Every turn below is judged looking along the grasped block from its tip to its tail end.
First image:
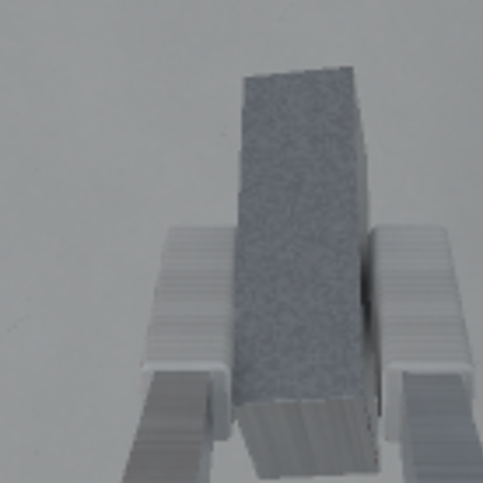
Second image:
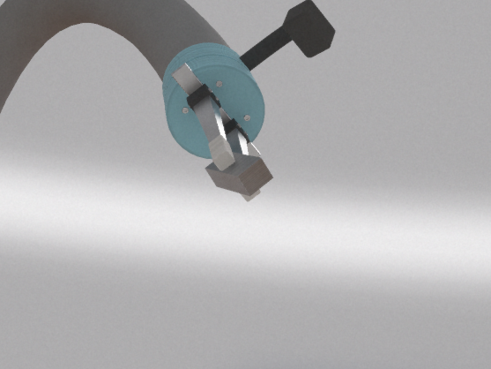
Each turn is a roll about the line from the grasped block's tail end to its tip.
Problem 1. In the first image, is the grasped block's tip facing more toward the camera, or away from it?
away
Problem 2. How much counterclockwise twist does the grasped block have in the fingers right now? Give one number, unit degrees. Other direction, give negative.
-8
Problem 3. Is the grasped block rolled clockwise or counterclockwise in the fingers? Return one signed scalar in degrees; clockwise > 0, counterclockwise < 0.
8
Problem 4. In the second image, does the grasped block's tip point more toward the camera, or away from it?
toward
